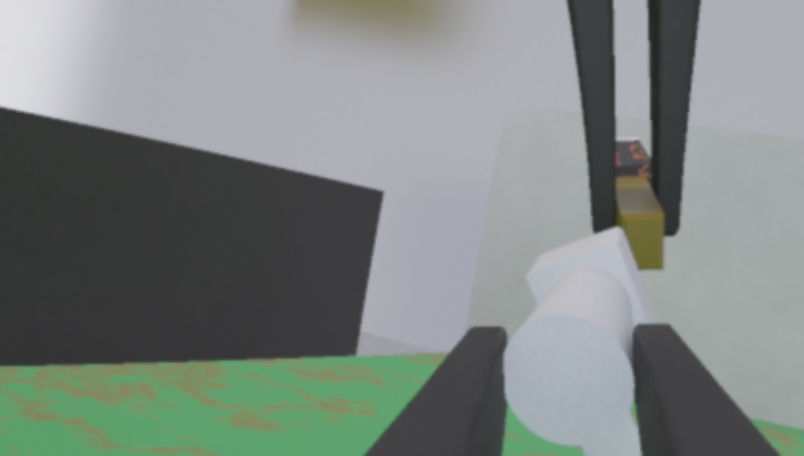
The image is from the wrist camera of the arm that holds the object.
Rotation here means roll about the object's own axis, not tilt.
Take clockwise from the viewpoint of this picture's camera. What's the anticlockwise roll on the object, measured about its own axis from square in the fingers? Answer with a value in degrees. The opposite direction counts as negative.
21
